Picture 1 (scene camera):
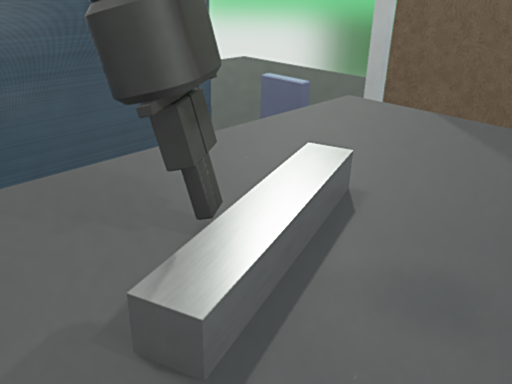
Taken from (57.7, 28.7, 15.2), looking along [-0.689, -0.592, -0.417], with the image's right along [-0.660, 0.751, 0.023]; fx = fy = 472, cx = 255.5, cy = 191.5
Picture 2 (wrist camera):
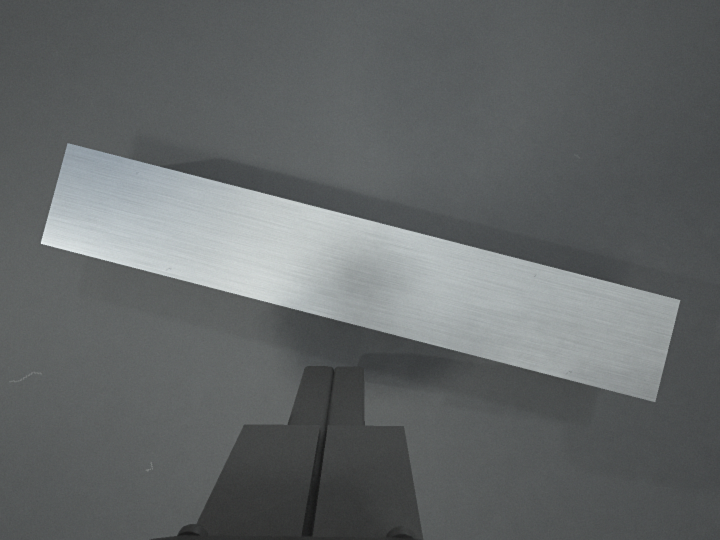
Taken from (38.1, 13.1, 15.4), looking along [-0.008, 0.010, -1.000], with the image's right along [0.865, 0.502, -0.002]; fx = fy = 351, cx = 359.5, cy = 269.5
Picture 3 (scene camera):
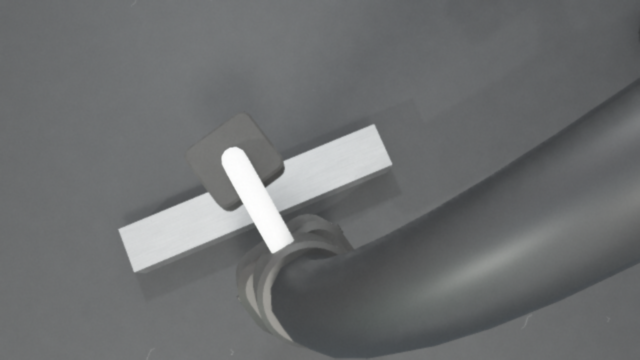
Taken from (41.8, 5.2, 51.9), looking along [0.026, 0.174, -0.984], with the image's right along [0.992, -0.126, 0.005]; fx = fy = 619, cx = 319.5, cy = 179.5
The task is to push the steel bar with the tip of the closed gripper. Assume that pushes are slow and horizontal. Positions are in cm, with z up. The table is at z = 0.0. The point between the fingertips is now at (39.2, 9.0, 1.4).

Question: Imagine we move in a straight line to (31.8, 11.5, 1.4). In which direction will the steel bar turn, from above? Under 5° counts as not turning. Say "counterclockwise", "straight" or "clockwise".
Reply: clockwise

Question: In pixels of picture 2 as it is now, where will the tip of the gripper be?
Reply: (204, 229)

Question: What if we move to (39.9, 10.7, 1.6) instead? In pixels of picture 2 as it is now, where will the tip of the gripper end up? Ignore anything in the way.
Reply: (371, 352)

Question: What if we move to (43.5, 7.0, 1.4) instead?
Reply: (403, 475)

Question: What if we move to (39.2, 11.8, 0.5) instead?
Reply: (368, 313)

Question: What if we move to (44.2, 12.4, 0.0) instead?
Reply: (474, 359)
